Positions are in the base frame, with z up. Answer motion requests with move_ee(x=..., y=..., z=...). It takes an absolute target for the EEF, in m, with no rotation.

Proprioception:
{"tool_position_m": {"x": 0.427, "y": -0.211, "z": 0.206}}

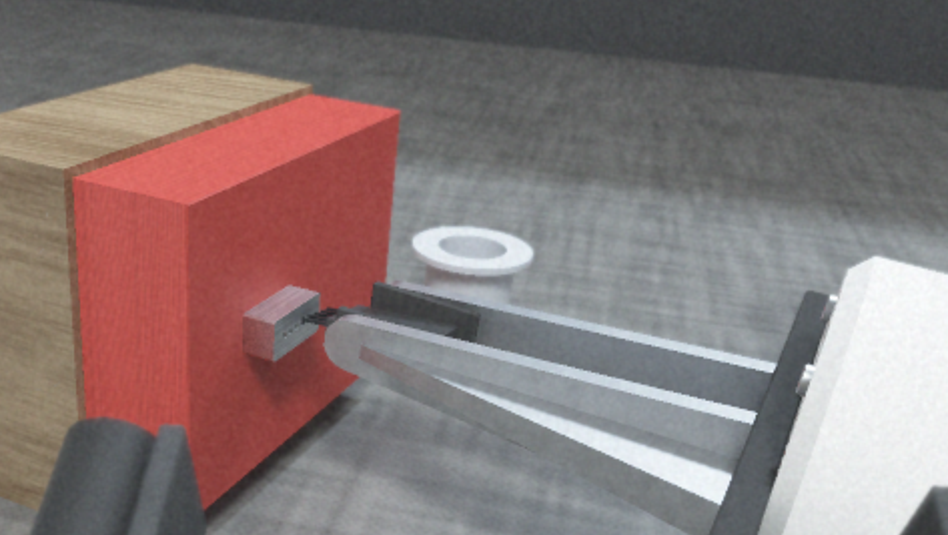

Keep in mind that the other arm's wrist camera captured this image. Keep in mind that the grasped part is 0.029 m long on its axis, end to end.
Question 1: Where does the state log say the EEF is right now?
{"x": 0.427, "y": -0.211, "z": 0.206}
